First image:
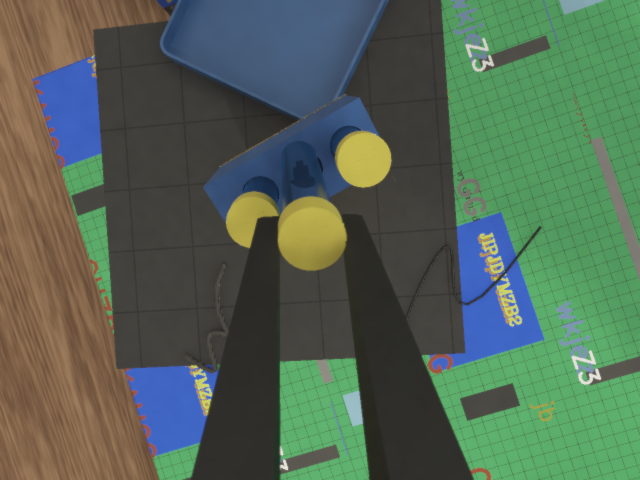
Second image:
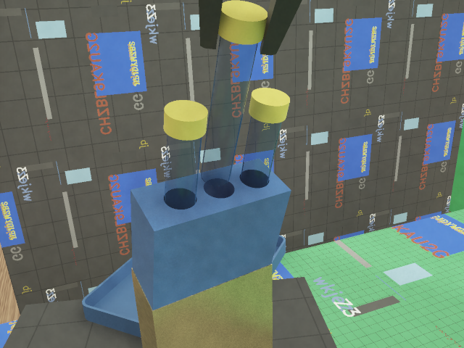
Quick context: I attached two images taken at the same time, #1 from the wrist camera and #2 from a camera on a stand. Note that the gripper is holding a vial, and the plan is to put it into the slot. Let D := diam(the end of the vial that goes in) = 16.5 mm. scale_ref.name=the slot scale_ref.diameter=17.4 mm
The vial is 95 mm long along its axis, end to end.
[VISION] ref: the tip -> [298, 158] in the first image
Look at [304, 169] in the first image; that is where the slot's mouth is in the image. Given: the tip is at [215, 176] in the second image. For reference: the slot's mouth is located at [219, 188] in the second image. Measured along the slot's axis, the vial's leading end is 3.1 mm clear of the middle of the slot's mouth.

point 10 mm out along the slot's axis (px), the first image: [304, 173]
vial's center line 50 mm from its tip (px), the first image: [304, 191]
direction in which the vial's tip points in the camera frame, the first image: [-0.08, -0.39, 0.92]
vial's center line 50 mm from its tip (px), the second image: [228, 102]
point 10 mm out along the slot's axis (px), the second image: [221, 173]
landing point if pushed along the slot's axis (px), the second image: [214, 181]
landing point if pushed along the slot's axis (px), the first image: [298, 157]
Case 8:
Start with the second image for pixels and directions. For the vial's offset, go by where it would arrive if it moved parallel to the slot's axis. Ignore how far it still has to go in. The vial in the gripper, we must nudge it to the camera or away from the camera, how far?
To the camera, 6 mm.
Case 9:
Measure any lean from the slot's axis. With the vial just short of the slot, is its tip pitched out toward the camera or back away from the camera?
Back away from the camera
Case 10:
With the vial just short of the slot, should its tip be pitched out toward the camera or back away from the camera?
Out toward the camera
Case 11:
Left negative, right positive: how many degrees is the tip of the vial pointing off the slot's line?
-2°
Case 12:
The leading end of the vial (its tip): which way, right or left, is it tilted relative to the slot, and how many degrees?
Left, 2°
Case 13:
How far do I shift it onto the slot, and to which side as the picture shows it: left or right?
3 mm to the right
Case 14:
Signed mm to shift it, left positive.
-3 mm
